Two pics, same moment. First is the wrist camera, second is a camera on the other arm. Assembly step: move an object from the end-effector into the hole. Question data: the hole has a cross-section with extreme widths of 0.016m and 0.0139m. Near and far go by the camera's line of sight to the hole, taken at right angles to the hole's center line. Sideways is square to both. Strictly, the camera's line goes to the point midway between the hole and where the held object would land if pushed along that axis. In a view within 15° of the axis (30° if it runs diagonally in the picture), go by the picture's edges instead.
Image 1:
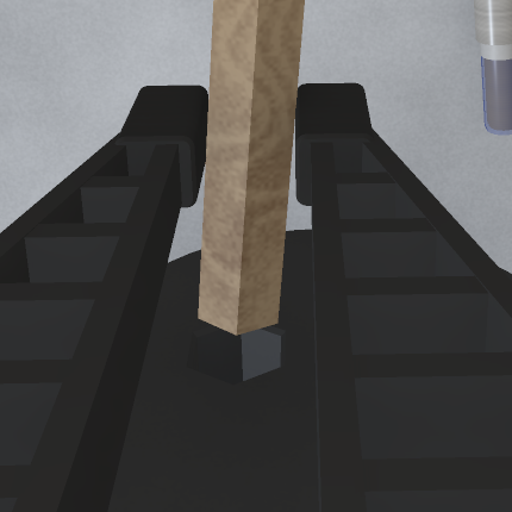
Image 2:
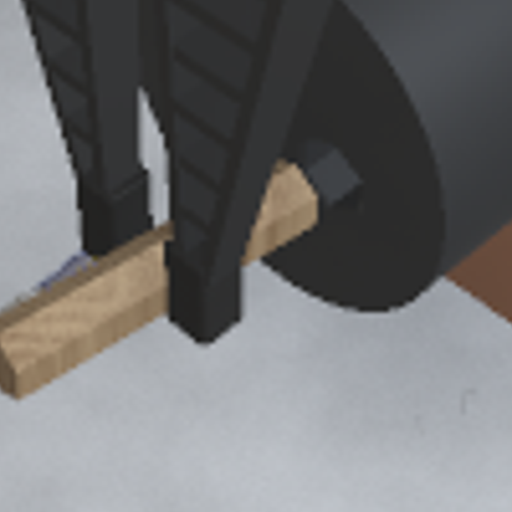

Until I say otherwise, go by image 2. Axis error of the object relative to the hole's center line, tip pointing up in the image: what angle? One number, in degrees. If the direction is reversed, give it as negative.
-5
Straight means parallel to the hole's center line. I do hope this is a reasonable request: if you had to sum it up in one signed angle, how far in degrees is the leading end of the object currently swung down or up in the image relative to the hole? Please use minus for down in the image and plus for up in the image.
-5°
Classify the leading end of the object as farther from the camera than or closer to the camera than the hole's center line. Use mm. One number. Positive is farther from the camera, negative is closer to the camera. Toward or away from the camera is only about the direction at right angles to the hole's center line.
-0.8
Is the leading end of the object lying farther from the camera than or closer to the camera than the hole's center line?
Closer
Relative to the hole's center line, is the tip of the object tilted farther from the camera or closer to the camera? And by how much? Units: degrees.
Closer, 2 degrees
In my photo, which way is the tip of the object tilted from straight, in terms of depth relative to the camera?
Toward the camera
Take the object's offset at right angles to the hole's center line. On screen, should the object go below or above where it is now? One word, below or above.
below
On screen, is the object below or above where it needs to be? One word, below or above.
above
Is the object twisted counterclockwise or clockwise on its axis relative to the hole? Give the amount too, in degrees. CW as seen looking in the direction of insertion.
0 degrees
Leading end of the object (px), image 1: (239, 307)
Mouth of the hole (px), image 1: (237, 348)
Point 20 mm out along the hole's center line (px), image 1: (232, 237)
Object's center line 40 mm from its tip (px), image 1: (255, 66)
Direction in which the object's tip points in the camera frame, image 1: [-0.08, 0.94, 0.34]
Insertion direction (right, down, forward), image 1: [0.01, 0.95, 0.32]
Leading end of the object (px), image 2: (294, 192)
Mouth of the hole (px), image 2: (330, 176)
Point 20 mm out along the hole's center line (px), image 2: (254, 231)
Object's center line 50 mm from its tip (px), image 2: (72, 321)
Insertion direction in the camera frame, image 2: [0.72, -0.43, 0.54]
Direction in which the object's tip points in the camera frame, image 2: [0.78, -0.38, 0.49]
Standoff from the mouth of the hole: 8.7 mm
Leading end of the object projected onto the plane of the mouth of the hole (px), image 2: (327, 168)
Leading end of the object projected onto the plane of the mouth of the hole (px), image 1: (241, 354)
